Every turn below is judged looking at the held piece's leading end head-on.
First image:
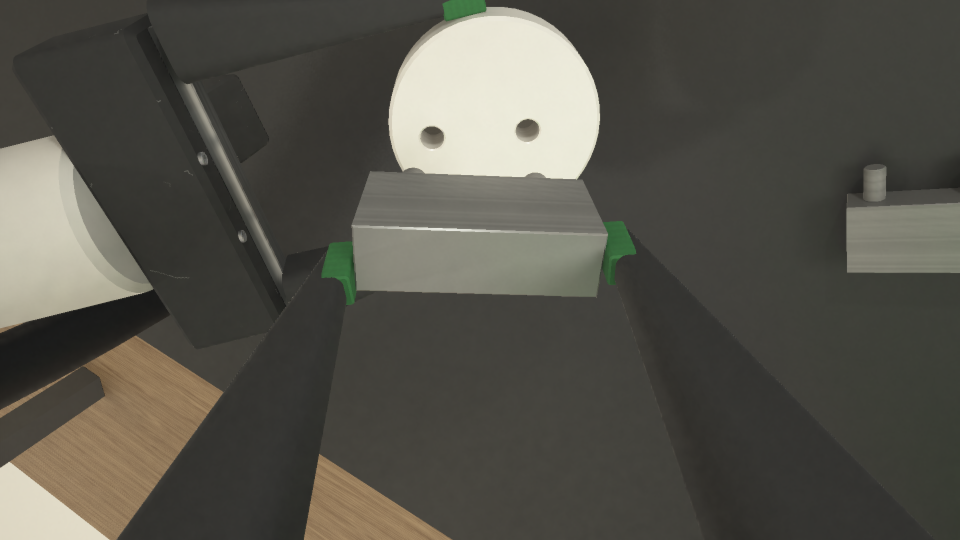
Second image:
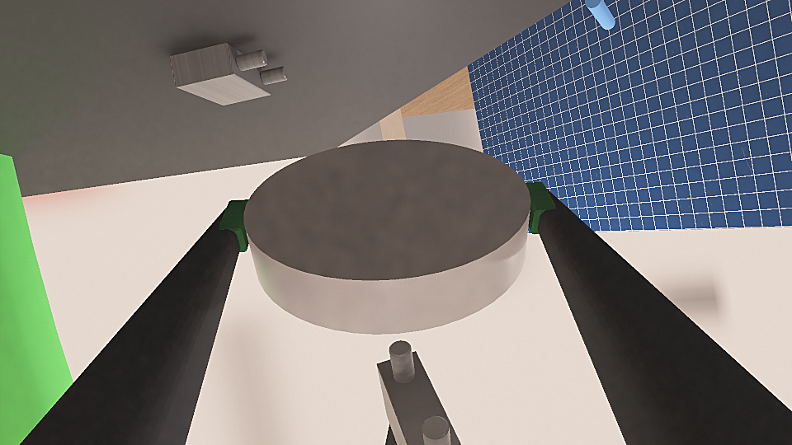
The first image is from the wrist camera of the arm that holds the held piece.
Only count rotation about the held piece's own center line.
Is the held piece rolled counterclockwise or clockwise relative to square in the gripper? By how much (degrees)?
7° counterclockwise
